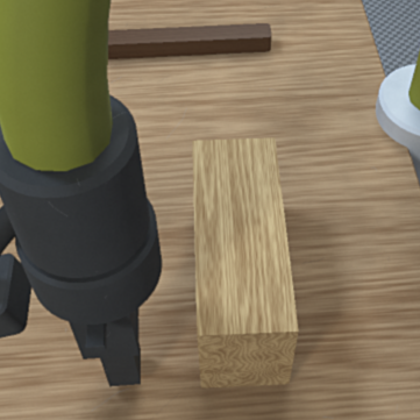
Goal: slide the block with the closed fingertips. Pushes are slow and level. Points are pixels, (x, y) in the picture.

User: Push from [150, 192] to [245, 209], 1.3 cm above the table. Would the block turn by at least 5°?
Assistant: Yes
